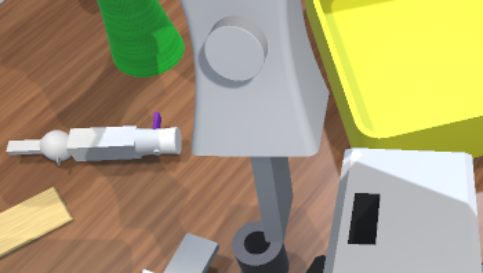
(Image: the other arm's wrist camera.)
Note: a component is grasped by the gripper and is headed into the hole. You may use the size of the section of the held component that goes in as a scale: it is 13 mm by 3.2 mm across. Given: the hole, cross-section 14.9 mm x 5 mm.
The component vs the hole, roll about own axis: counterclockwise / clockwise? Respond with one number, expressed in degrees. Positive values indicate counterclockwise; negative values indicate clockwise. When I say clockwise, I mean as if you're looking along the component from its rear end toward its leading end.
+1.7
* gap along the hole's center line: 0.2 mm
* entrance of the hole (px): [364, 217]
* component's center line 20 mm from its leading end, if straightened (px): [268, 126]
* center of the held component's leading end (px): [280, 219]
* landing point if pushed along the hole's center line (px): [280, 220]
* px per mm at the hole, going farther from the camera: 3.5
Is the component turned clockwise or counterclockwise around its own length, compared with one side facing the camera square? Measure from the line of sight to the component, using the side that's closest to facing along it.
clockwise
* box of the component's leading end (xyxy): [266, 198, 292, 241]
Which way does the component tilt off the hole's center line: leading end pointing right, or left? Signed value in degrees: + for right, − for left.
+1.2
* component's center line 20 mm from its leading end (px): [265, 126]
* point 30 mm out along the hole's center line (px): [362, 71]
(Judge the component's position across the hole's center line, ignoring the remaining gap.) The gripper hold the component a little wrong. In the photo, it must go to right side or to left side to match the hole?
Right side
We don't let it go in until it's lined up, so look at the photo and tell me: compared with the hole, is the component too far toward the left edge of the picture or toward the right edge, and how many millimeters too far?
Toward the left edge, 15.7 mm
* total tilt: 1.2°
